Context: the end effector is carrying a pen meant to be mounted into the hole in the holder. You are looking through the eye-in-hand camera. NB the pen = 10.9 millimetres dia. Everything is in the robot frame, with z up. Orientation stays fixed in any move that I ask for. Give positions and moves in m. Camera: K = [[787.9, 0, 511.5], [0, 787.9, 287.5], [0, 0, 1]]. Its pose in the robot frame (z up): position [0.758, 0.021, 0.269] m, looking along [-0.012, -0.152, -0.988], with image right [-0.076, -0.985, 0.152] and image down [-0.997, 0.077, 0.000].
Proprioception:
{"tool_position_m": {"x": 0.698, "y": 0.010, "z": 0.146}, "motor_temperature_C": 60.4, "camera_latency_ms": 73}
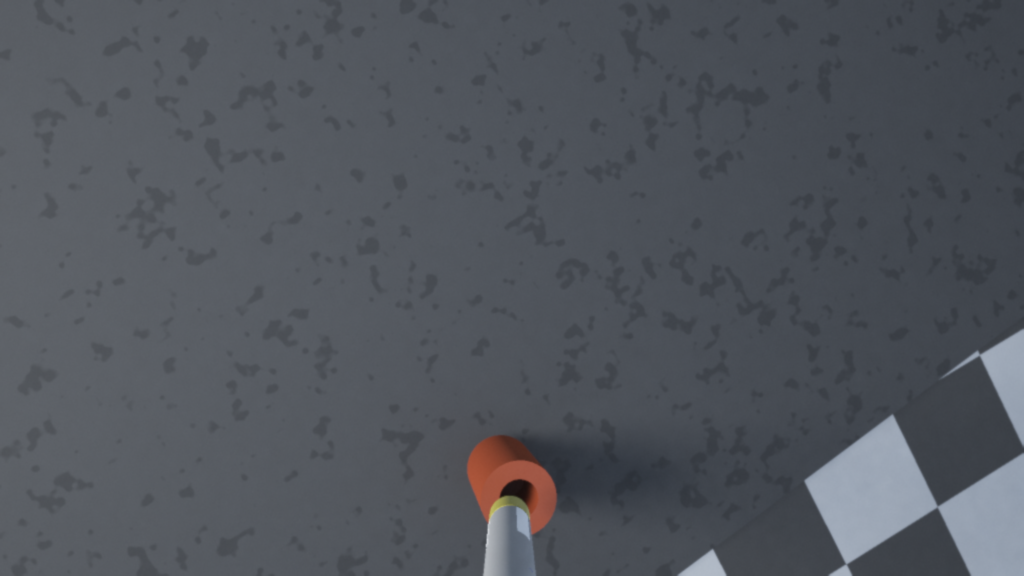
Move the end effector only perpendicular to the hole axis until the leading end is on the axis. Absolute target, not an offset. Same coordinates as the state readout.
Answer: {"x": 0.698, "y": 0.005, "z": 0.146}
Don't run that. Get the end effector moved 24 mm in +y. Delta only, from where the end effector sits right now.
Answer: {"x": 0.000, "y": 0.024, "z": 0.000}
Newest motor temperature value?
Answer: 60.4 C
